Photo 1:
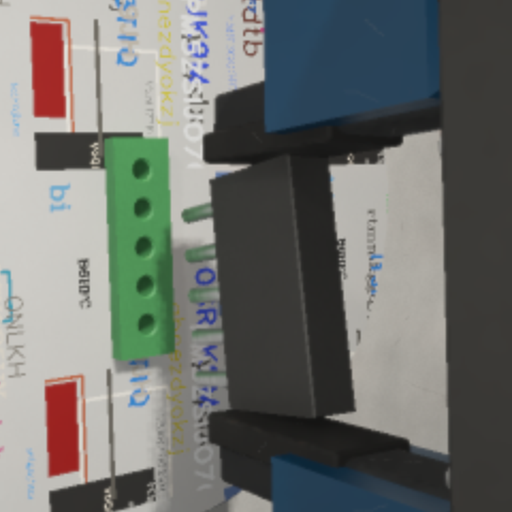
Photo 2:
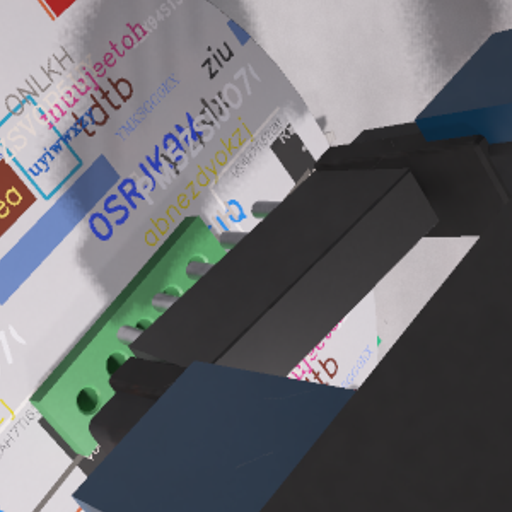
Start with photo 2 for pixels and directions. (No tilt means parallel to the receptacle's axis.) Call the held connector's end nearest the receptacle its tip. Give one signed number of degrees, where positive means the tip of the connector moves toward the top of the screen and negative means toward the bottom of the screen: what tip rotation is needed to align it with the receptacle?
-5.9
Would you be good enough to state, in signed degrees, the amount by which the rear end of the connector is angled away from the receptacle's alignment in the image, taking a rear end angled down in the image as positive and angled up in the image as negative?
+5.9°
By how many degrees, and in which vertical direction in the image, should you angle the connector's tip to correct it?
5.9° down
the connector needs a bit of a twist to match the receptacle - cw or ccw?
ccw
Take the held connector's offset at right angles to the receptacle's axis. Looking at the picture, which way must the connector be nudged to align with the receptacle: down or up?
Down
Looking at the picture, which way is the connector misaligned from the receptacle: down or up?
Up
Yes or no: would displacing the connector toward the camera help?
Yes
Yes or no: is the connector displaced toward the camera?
No
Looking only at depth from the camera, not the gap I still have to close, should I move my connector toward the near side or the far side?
Toward the near side.
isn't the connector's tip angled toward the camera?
no
